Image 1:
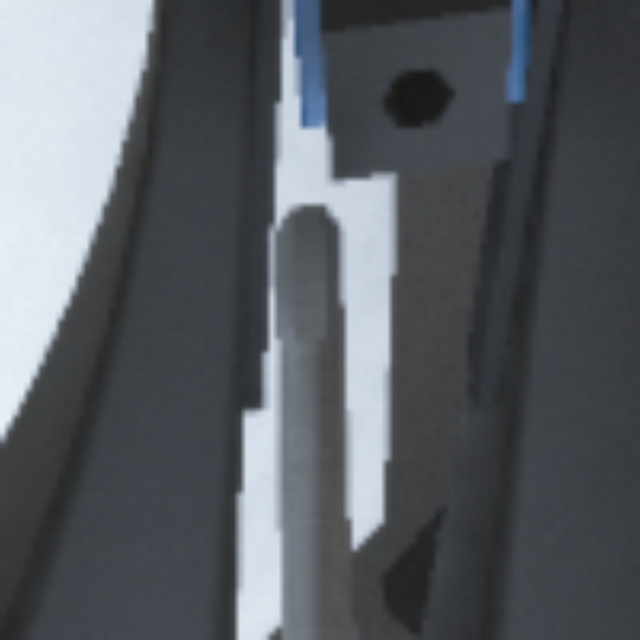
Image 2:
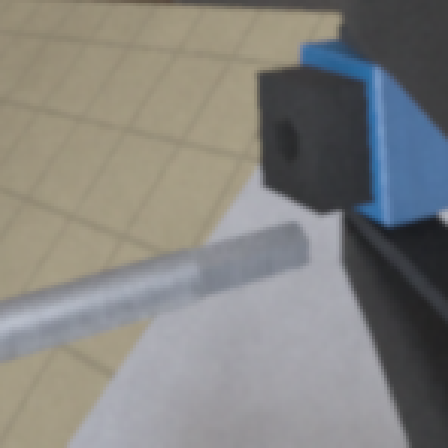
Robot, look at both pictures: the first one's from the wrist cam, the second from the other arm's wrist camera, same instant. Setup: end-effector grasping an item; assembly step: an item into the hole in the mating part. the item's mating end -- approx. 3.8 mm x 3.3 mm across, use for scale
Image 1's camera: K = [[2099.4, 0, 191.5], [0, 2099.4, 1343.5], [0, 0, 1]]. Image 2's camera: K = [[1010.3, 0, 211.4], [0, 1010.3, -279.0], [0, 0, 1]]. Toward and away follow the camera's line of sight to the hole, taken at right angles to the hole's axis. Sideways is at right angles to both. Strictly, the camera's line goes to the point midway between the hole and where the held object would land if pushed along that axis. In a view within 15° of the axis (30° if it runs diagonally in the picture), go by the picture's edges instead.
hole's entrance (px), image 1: [417, 99]
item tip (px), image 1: [308, 226]
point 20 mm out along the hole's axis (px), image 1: [442, 390]
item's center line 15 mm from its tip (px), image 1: [313, 435]
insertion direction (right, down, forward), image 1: [-0.03, -0.95, 0.31]
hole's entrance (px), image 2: [286, 139]
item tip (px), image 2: [299, 243]
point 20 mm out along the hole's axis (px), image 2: [71, 183]
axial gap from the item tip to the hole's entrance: 0.25 cm
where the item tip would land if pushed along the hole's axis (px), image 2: [325, 237]
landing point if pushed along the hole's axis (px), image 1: [306, 192]

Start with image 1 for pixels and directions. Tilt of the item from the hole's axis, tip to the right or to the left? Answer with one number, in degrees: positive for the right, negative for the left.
2

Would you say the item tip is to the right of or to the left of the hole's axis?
left

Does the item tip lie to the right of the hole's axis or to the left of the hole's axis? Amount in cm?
0.66 cm left

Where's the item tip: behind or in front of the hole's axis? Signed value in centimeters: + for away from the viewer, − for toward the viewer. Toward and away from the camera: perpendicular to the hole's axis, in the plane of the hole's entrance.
0.51

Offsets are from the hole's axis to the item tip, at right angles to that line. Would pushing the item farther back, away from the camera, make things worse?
Yes

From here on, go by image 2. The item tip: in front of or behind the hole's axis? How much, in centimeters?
0.27 cm in front

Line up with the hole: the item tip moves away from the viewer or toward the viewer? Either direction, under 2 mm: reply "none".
away
